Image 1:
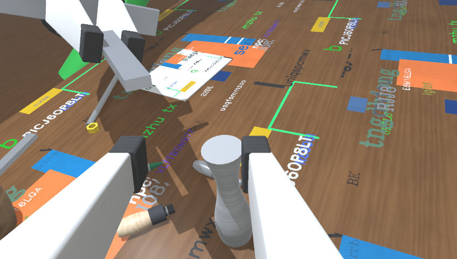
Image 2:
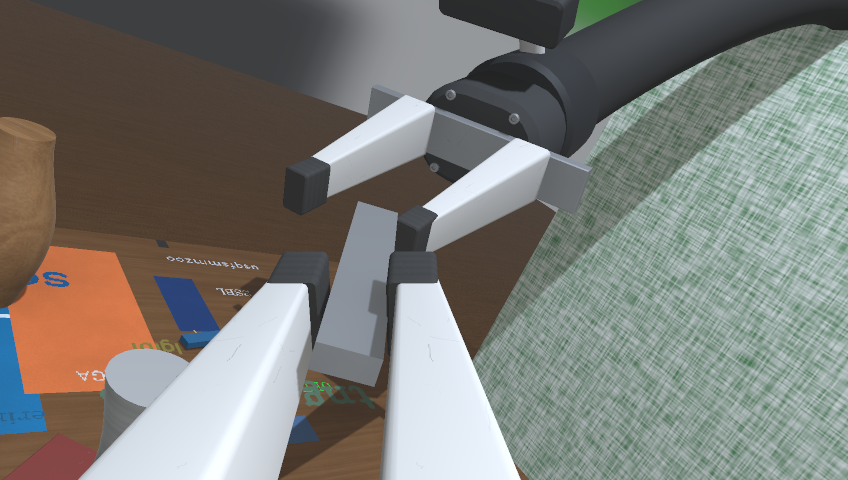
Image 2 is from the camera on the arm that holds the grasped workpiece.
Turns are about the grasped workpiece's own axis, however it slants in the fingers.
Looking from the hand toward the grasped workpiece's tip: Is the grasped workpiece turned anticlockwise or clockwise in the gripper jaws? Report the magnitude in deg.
18° clockwise
